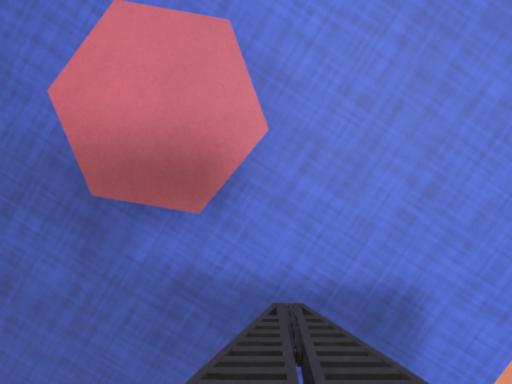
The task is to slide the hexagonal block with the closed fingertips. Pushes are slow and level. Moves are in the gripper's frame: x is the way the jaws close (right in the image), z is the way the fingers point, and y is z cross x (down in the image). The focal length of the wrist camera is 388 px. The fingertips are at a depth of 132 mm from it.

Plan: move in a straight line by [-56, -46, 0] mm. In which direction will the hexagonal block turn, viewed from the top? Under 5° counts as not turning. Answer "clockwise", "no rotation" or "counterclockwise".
clockwise

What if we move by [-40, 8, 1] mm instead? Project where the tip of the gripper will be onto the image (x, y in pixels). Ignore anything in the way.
[171, 328]

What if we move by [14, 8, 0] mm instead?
[328, 332]

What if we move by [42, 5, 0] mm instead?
[412, 324]

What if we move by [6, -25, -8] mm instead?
[309, 243]

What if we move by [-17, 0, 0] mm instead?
[237, 309]
